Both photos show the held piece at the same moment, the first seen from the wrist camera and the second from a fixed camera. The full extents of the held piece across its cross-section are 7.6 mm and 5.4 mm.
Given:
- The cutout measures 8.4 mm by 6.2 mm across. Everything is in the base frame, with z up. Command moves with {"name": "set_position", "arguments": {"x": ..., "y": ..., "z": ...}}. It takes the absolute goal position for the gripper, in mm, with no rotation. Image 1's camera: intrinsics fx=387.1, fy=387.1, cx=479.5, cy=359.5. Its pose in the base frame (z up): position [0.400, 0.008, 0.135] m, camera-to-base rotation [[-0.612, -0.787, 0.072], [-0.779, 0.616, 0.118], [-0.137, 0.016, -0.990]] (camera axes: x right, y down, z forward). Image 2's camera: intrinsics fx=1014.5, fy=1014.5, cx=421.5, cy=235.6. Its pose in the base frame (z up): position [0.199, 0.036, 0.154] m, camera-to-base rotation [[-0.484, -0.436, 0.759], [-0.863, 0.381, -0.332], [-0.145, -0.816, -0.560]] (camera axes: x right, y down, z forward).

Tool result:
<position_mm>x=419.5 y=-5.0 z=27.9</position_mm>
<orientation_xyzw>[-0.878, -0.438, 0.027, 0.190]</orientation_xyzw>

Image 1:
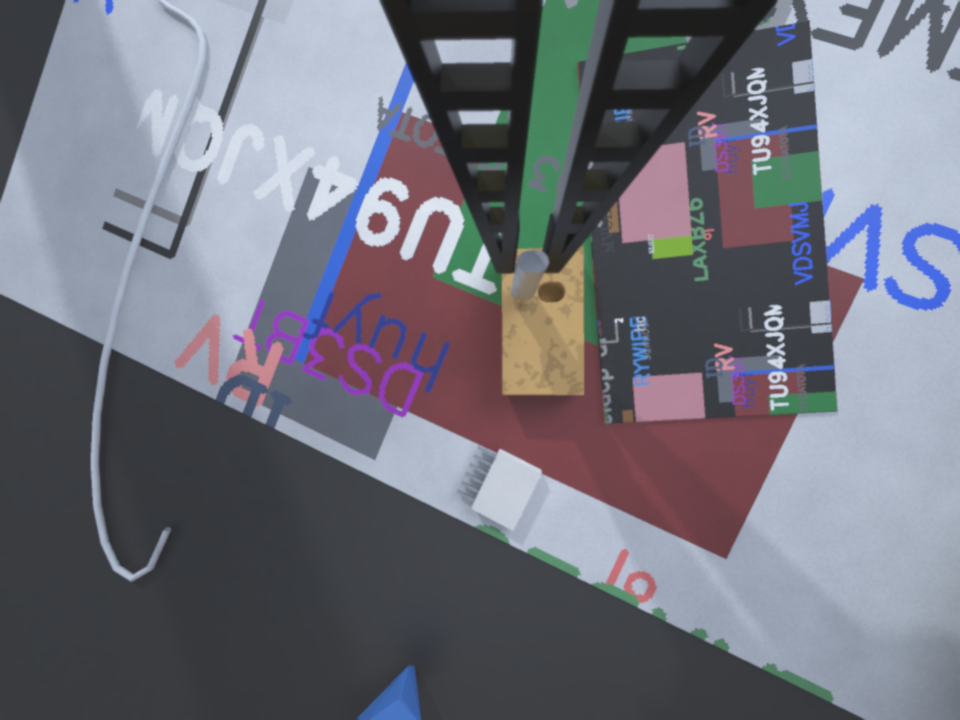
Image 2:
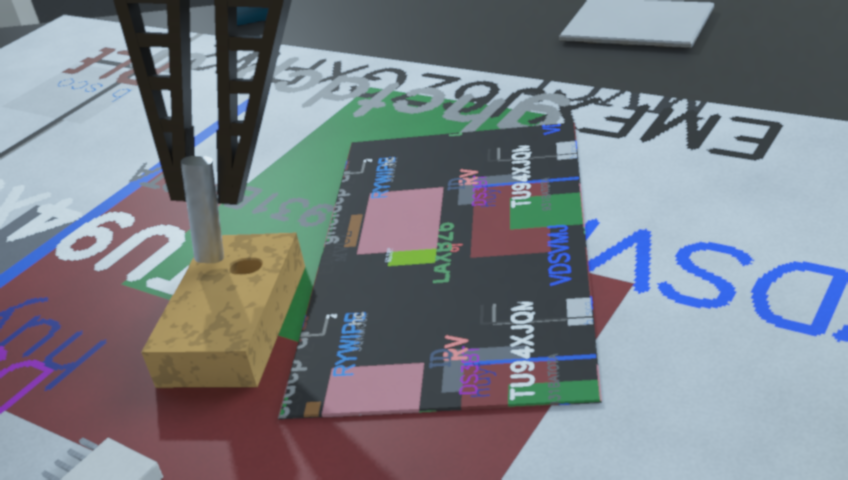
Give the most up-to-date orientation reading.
[-0.878, -0.438, 0.027, 0.190]
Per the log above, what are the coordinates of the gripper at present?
x=419.5 y=-5.0 z=27.9
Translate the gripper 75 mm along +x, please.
{"name": "set_position", "arguments": {"x": 494.5, "y": -5.0, "z": 27.9}}
